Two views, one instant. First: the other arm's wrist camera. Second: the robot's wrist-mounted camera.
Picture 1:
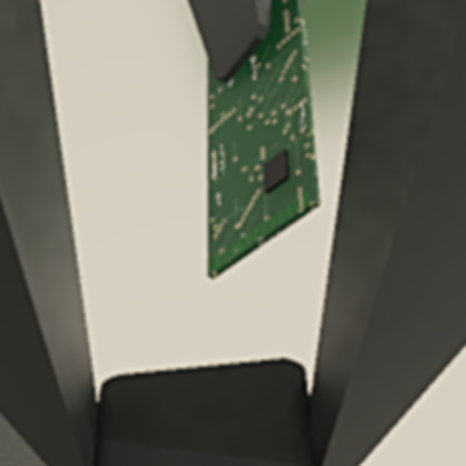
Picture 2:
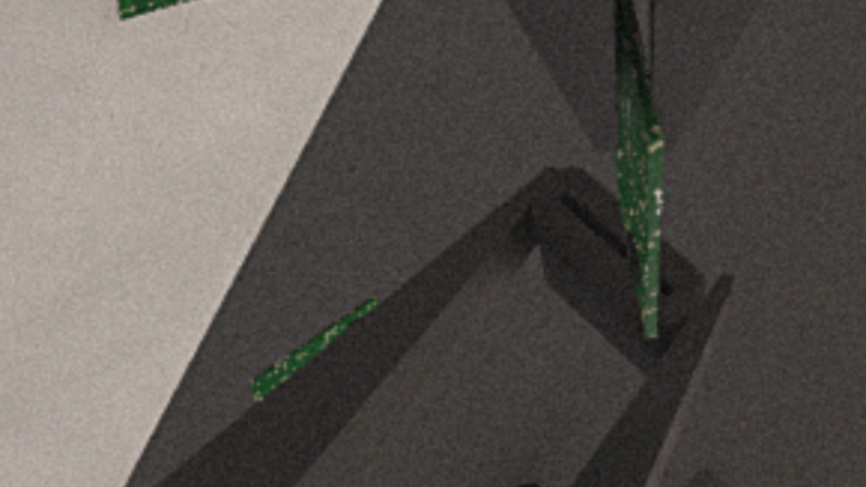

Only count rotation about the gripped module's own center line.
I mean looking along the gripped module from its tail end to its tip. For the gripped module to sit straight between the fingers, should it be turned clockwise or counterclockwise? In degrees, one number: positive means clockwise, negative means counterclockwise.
10
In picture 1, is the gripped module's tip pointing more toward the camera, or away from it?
Toward
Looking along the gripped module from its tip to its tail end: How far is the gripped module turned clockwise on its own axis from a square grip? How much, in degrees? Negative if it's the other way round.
10
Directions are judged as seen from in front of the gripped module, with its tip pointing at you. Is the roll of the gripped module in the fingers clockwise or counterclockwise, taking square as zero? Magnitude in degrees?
Clockwise, 10°
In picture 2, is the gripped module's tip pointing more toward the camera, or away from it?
Away
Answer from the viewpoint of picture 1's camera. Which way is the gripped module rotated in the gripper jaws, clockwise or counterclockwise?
Clockwise
